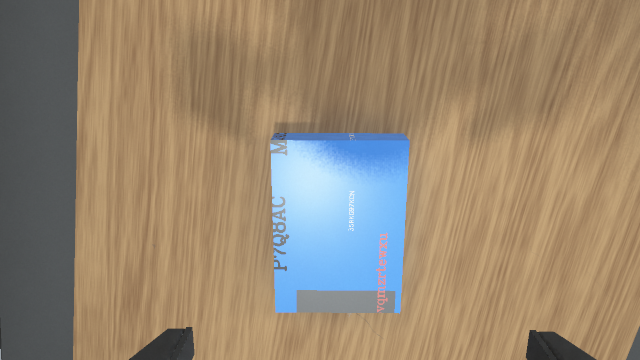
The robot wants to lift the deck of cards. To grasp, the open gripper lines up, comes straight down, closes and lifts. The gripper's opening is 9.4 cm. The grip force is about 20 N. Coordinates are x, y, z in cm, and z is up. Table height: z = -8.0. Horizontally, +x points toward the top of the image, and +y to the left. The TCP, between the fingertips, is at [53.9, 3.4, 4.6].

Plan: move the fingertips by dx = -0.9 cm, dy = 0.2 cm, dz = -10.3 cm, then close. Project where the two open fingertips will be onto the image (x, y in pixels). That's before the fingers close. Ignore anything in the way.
[247, 231] and [436, 232]

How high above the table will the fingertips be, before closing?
2.3 cm

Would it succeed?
No.

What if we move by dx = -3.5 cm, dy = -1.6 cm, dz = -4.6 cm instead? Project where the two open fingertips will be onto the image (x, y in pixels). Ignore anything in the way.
[272, 346] and [509, 349]

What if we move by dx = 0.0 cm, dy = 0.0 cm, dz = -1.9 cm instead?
[209, 303] and [502, 306]

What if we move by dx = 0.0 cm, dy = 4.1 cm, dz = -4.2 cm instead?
[113, 270] and [368, 272]
